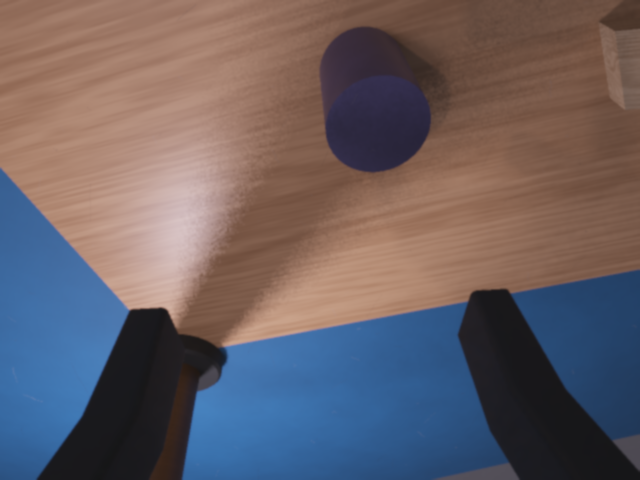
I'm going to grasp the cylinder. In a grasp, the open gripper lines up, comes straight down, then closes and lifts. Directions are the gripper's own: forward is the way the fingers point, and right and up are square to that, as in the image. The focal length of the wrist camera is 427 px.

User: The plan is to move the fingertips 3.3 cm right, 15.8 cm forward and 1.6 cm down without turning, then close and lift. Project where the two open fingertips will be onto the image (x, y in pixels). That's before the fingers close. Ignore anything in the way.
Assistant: (303, 103) and (433, 97)

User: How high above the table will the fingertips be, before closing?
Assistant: 4.6 cm

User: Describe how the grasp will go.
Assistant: It's held firmly, and lifts cleanly.
